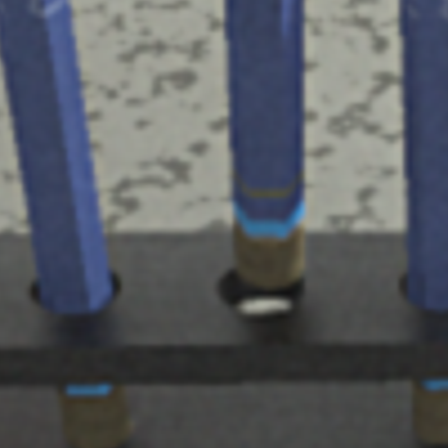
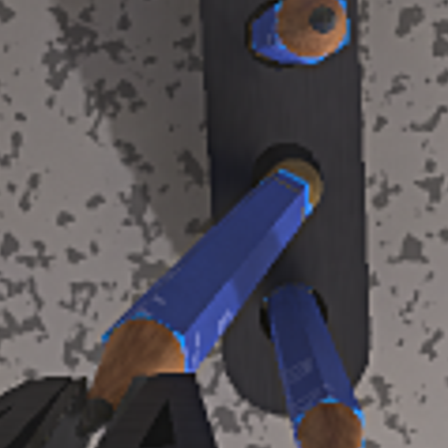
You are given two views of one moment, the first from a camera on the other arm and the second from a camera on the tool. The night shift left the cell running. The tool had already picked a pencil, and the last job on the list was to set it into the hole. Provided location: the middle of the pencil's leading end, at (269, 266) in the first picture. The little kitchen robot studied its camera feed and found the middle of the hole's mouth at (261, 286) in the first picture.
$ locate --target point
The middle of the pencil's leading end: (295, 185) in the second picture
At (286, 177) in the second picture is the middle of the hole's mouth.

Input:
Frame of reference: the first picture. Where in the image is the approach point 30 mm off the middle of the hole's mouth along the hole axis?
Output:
(246, 118)
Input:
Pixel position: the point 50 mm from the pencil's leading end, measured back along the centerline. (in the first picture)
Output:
(264, 22)
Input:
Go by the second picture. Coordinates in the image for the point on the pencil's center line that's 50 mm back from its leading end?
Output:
(240, 247)
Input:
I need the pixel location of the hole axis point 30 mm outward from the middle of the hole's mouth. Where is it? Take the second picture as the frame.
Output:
(298, 196)
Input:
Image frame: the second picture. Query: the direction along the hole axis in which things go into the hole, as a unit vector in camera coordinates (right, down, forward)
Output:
[-0.11, -0.30, 0.95]
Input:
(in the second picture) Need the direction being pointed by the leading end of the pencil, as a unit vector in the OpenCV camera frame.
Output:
[0.12, -0.37, 0.92]
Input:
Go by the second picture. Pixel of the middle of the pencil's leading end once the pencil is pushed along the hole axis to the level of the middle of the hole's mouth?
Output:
(294, 184)
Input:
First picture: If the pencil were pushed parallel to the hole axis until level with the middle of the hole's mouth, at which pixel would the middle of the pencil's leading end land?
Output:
(270, 281)
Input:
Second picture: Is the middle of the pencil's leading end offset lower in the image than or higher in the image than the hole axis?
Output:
Lower
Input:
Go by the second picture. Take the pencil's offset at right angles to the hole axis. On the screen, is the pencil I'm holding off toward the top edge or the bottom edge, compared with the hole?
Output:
bottom
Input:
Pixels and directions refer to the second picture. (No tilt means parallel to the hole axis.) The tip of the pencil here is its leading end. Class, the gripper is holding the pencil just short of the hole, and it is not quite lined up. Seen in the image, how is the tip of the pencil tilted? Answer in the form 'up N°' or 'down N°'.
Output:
up 4°
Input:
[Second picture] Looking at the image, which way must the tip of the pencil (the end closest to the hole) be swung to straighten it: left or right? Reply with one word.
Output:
left
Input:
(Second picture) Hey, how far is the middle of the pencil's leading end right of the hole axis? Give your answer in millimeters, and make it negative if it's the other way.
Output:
1.5
